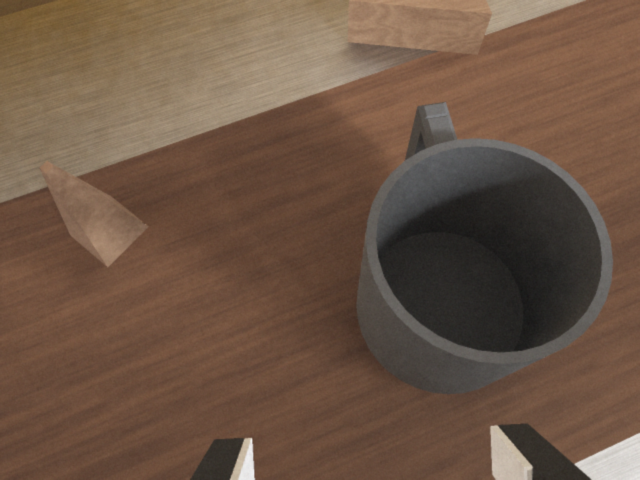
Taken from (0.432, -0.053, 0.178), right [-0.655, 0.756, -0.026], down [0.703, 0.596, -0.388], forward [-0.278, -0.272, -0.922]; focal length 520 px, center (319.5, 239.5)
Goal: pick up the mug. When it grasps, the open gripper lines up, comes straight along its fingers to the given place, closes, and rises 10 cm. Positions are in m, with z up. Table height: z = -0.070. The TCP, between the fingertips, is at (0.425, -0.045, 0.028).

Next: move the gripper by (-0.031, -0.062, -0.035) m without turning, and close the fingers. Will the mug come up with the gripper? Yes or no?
No
